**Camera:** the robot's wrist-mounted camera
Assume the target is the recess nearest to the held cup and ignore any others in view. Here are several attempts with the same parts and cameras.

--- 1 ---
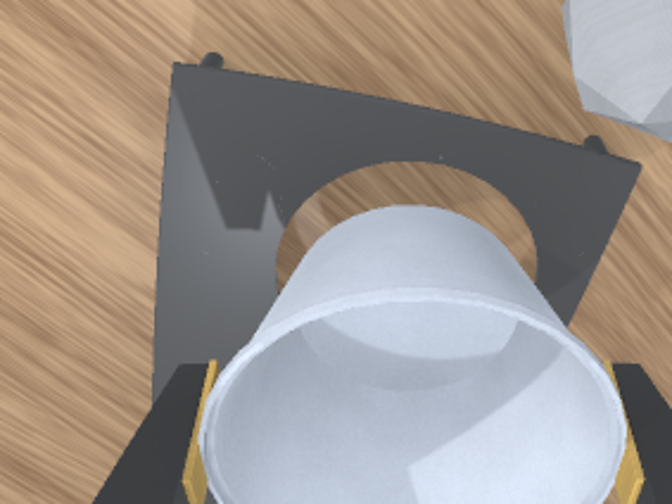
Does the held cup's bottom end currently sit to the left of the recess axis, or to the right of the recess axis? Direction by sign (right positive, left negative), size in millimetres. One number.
0.0

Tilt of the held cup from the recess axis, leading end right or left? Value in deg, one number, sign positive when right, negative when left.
0
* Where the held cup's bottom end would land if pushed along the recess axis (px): (407, 279)

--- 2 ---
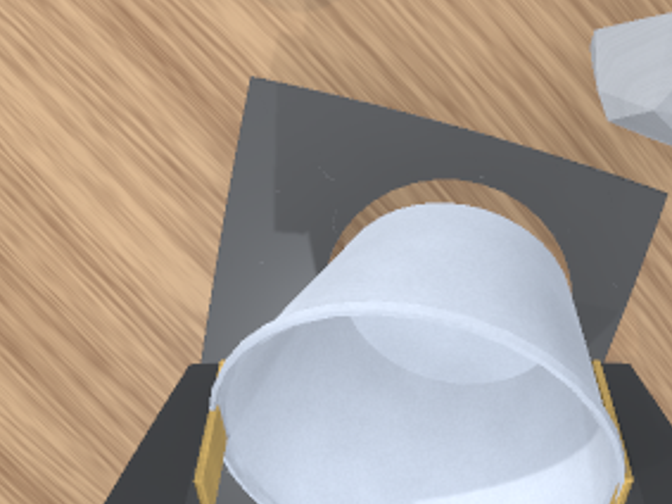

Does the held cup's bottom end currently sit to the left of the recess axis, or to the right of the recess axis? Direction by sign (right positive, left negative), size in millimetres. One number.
1.4

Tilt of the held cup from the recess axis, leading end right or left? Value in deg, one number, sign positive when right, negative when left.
6
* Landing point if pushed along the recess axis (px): (455, 276)

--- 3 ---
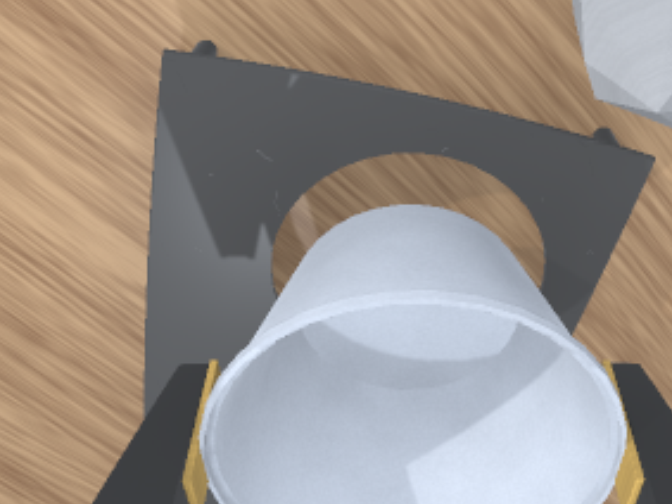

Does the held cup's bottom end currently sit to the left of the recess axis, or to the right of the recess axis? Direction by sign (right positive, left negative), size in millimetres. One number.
-0.2

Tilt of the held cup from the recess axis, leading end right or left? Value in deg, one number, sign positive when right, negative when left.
0
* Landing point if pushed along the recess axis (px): (408, 294)

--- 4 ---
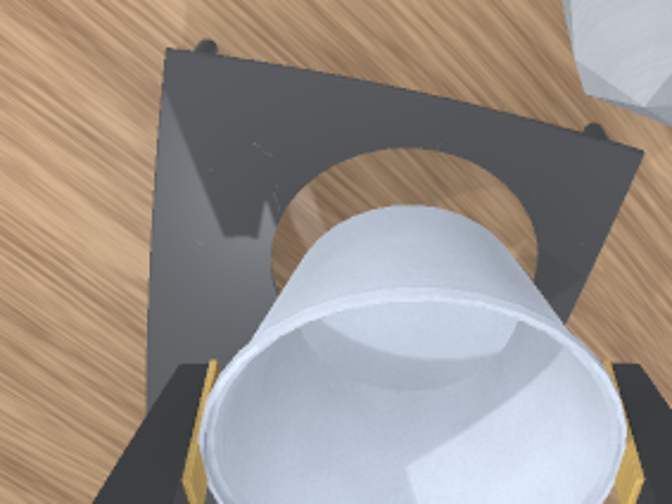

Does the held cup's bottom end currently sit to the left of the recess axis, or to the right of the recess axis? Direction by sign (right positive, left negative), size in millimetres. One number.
0.3

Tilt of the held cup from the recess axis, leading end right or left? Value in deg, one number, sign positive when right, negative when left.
0
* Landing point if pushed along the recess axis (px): (406, 282)

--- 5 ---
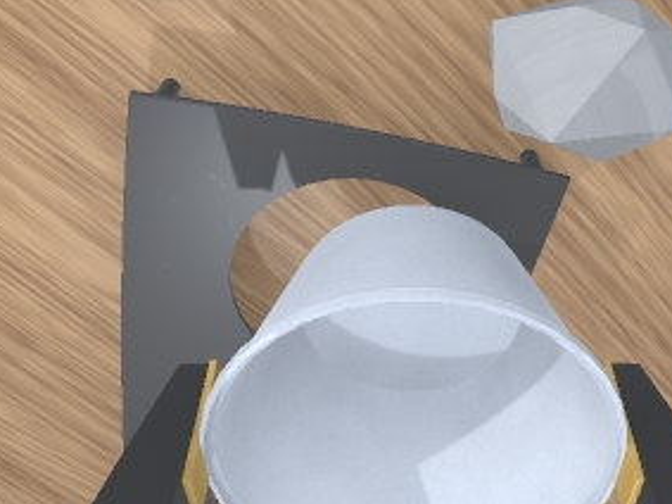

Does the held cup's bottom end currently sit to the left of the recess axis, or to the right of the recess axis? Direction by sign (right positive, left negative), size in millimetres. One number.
14.0

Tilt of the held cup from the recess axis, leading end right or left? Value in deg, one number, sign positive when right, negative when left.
1
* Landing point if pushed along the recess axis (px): (409, 257)

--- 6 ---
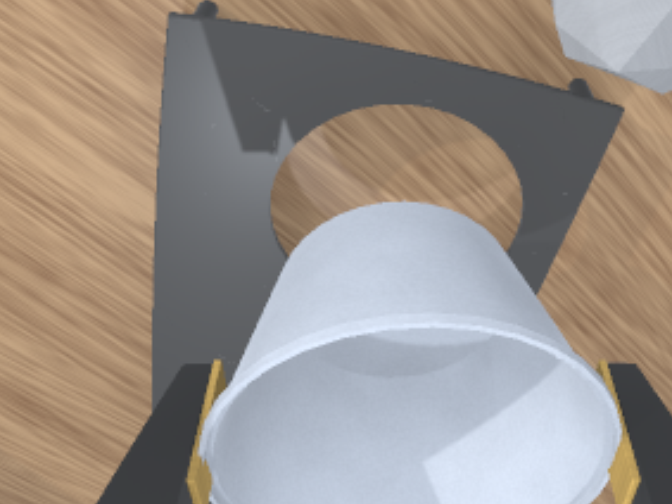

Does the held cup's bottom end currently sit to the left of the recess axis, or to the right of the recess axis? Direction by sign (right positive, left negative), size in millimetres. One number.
-0.3

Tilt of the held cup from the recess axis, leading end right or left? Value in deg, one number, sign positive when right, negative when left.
-3
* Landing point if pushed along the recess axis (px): (395, 228)

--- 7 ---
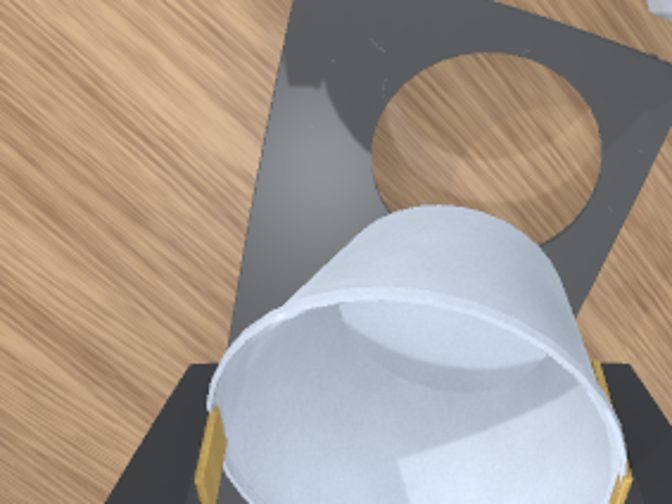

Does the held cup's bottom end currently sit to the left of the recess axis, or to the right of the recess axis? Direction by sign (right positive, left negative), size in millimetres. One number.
-12.0

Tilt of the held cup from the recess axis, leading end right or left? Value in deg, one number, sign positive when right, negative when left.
9
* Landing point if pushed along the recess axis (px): (446, 203)

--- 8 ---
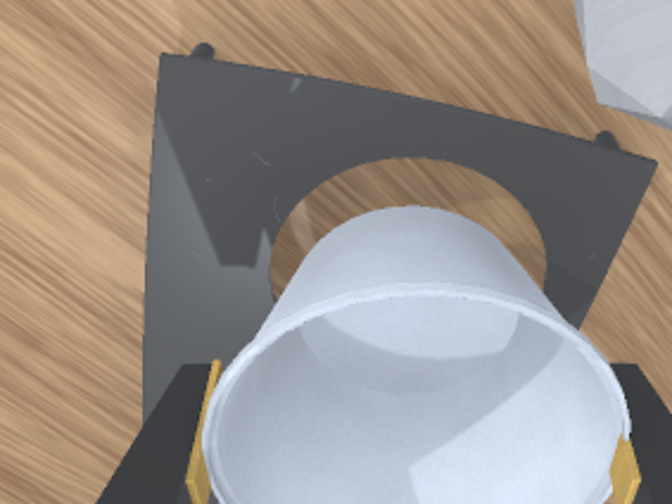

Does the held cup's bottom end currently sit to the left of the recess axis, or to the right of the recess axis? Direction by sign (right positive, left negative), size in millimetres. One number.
-0.3

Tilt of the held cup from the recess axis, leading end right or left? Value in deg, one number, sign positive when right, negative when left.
-1
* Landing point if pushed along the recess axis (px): (408, 302)
